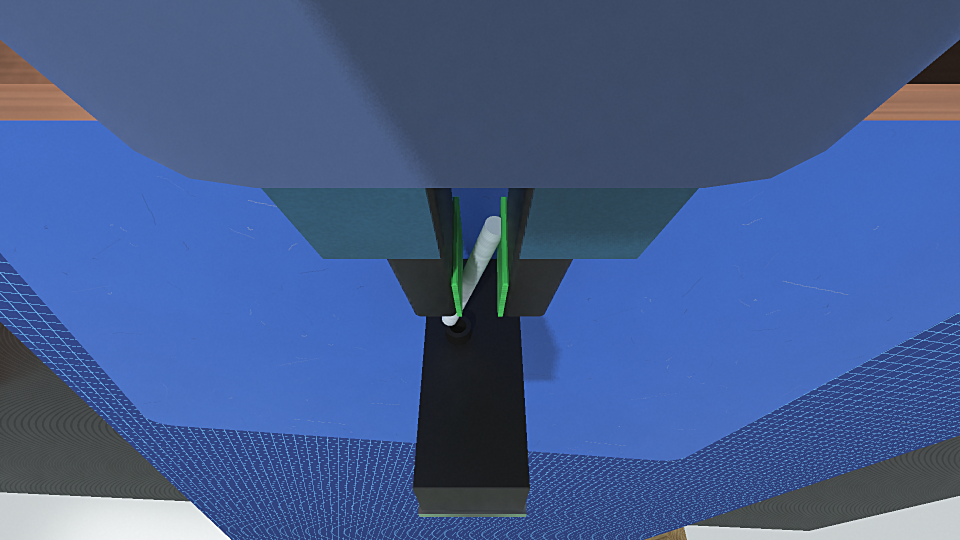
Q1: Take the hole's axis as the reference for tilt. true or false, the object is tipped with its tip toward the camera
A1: false

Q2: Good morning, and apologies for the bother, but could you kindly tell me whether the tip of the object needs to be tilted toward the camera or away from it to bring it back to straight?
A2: Toward

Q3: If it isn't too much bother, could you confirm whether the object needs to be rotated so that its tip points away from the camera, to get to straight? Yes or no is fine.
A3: No

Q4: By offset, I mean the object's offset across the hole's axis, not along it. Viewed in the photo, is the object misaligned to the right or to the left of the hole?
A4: Left

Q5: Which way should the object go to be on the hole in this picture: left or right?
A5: right

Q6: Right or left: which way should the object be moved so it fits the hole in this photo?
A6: right

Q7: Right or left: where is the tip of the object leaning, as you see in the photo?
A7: left

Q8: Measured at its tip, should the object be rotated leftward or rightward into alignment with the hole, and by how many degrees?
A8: Rightward, 13°

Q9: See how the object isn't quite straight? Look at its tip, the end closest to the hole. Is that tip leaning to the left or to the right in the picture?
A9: Left
